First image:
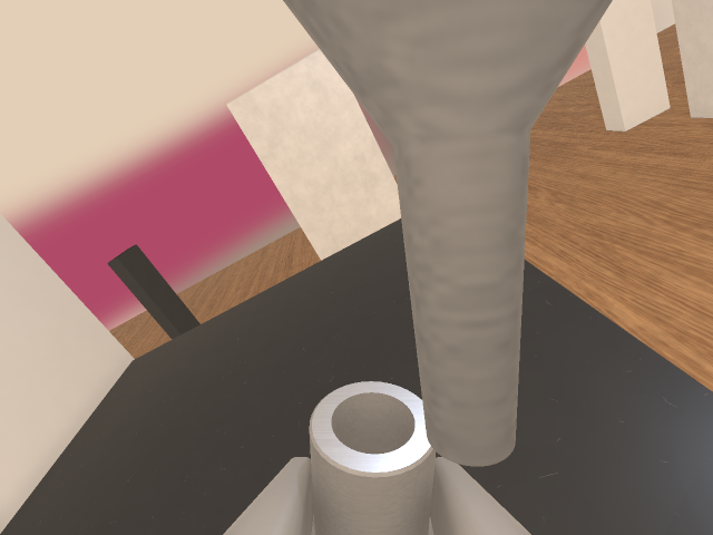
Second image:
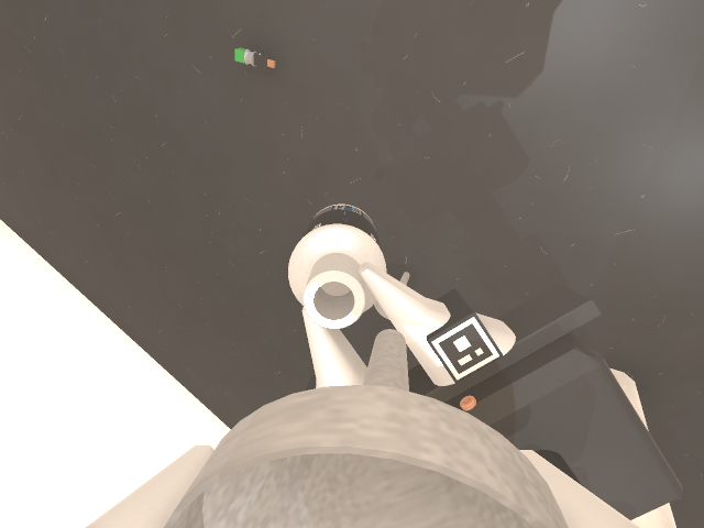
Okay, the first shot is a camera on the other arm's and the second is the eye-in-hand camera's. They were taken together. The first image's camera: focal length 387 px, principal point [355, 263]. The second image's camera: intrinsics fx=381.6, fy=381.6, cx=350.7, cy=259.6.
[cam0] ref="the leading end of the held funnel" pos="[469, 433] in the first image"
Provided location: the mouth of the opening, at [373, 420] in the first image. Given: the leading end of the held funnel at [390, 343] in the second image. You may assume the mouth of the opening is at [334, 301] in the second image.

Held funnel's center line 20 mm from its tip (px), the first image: [462, 245]
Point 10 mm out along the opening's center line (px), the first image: [374, 364]
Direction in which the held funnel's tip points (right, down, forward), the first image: [0.11, 0.96, 0.26]
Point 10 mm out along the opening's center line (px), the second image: [332, 314]
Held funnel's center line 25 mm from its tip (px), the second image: [385, 396]
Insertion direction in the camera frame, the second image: [0.00, -0.28, 0.96]
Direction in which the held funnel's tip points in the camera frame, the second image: [0.14, -0.26, 0.96]
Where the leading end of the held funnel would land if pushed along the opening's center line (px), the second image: [386, 323]
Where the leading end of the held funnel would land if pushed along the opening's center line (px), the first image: [458, 519]
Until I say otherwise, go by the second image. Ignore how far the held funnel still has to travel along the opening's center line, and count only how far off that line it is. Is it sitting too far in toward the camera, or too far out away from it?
Too far out away from it
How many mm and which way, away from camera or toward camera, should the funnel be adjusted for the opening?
8.5 mm toward the camera.
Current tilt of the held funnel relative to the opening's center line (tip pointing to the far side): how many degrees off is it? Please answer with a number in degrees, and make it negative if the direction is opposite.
+1.4
